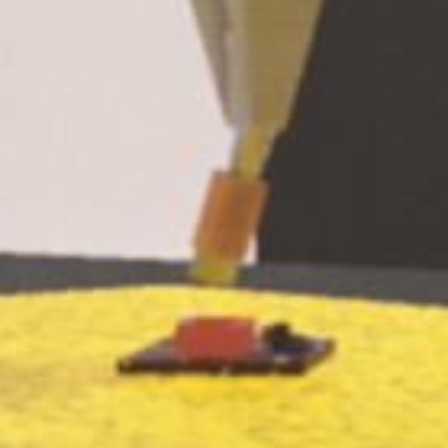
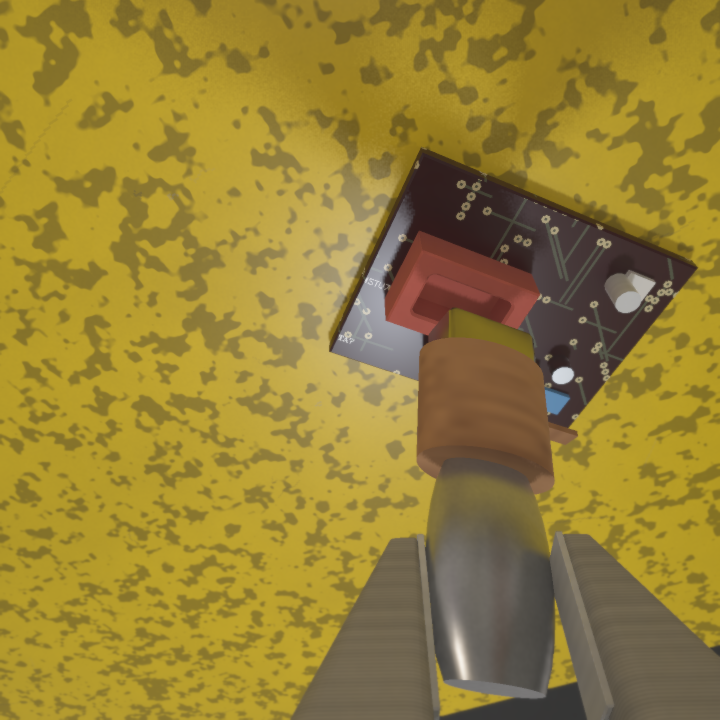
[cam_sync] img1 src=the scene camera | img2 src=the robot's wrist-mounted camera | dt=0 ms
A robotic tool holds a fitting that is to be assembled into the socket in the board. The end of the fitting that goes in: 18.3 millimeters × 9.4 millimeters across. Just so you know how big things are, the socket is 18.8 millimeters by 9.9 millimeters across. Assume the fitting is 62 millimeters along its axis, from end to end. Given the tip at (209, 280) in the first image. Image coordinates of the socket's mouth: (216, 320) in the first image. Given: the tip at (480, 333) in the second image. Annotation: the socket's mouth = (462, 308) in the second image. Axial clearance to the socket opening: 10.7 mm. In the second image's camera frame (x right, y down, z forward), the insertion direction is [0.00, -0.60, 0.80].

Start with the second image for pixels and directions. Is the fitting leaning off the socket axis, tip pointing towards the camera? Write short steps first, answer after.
If it were straight, the fitting would be seen about 35° from end-on
It's seen about 51° from end-on
Its tail end leans 51 - 35 = 16° away from the camera, so its tip points towards the camera
Final answer: Yes
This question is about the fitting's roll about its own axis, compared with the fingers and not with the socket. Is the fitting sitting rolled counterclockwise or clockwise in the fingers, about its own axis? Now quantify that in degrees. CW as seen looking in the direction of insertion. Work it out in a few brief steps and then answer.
Across its tip, its midline runs from (440, 319) to (519, 347)
Square in the fingers, that would run from (435, 332) to (526, 335)
So it's rolled about 25° clockwise
Final answer: 25° clockwise
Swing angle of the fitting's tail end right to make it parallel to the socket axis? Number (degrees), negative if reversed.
9
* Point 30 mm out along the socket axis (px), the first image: (213, 209)
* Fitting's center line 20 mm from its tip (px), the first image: (231, 210)
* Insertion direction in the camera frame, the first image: [-0.01, 0.99, 0.17]
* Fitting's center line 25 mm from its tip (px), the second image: (485, 448)
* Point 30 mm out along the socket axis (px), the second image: (484, 402)
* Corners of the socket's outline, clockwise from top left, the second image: (431, 274), (514, 304), (490, 341), (410, 313)
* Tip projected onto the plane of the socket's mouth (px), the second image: (472, 304)
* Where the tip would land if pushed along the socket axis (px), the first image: (210, 319)
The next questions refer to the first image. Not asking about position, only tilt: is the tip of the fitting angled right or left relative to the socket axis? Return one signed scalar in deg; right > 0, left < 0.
-18
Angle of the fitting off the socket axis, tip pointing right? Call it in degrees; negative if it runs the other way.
-18
